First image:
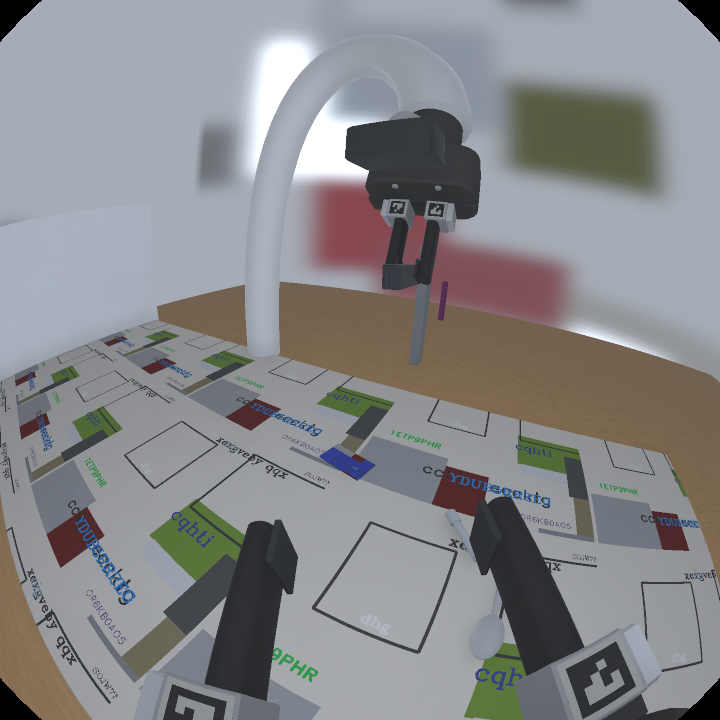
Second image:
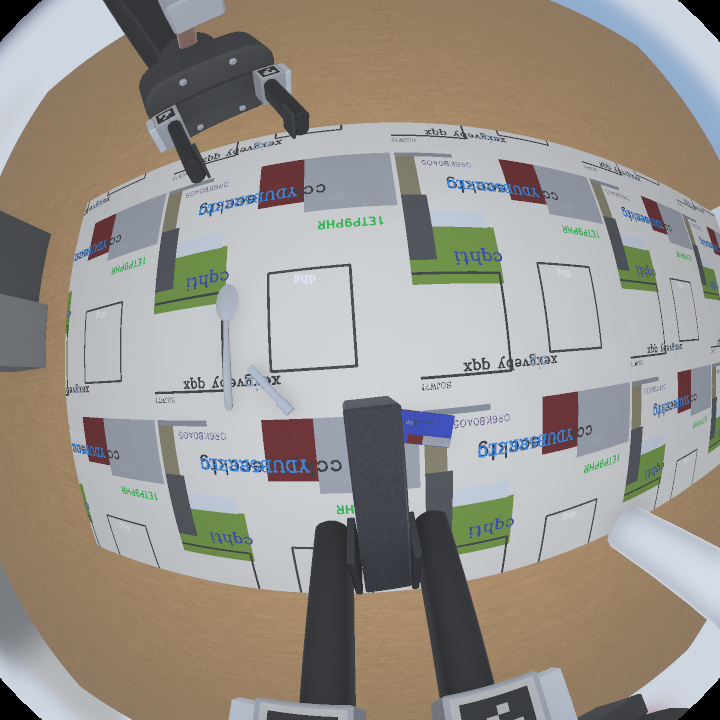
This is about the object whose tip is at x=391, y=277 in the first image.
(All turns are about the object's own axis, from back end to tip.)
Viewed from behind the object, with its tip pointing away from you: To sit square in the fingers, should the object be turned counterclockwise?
Yes

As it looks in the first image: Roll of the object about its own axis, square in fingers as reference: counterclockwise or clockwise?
Counterclockwise

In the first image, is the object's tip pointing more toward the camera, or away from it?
Toward
